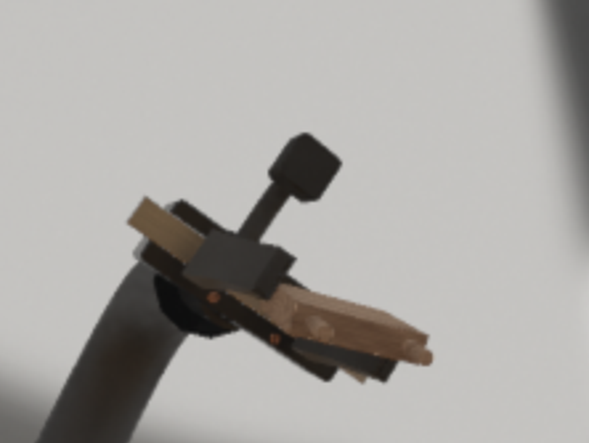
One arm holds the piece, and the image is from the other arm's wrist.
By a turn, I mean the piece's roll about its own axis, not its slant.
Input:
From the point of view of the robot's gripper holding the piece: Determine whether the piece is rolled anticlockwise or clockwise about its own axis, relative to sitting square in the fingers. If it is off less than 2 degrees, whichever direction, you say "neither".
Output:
clockwise

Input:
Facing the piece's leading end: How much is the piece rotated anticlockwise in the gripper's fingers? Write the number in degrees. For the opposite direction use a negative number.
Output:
+20

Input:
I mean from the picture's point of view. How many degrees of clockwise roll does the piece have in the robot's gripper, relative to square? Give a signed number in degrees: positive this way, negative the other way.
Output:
-20
